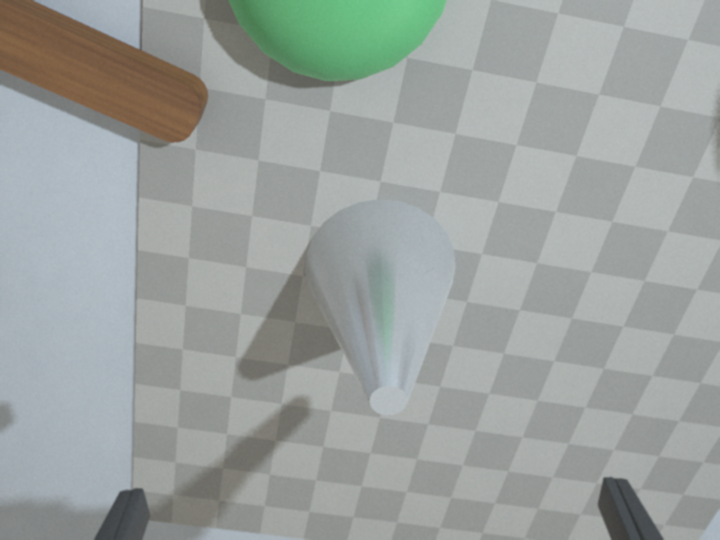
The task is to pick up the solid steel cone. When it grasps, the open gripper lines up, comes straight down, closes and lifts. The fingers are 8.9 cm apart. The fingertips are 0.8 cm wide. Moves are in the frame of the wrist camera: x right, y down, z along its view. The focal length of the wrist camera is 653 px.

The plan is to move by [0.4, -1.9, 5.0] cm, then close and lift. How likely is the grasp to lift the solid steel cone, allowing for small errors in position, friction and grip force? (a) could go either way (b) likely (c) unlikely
a

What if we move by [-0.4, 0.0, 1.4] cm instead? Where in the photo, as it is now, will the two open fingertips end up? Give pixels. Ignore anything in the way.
[150, 477] and [556, 467]

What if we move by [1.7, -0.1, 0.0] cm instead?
[233, 497] and [686, 486]
